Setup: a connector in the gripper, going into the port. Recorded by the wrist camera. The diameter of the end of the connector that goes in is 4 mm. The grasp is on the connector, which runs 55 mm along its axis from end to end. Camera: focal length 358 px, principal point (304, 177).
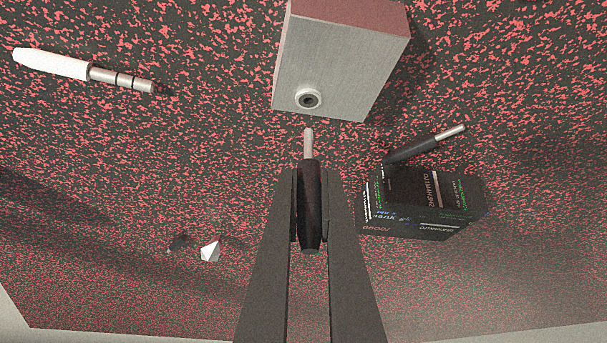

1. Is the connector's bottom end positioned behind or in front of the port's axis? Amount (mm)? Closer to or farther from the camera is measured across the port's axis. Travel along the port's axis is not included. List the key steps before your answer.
Tip at (308, 129), port at (308, 100)
Gap along the axis ≈ 17.3 mm
Pushed straight in, it lands at (308, 100)
Its miss has a component of 0.9 px toward the viewer
Scale that way ≈ 1.5 px/mm
Offset = 0.9 / 1.5 = 0.6 mm
Final answer: 0.6 mm in front
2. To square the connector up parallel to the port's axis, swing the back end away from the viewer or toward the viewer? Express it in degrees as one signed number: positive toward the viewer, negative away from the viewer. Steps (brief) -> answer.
Tip at (308, 129)
50 mm back along its center line: (309, 238)
If it were straight, that would be at (307, 238)
The difference has a component of 0.4 px toward the viewer
At about 0.98 px/mm, that's 0.4 / 0.98 = 0.4 mm
Its back end leans asin(0.4 / 50) = 0° that way
Final answer: 0
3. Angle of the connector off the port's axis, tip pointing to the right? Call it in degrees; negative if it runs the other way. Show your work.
Tip at (308, 129)
50 mm back along its center line: (309, 238)
If it were straight, that would be at (307, 238)
The difference has a component of 1.9 px to the right
At about 2.75 px/mm, that's 1.9 / 2.75 = 0.7 mm
Its back end leans asin(0.7 / 50) = 1° that way, so its tip points to the left
Final answer: -1
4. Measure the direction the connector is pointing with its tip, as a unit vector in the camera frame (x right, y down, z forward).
[0.00, -0.86, 0.51]
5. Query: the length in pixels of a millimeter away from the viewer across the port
1.5
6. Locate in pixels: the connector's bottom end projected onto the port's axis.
(308, 130)
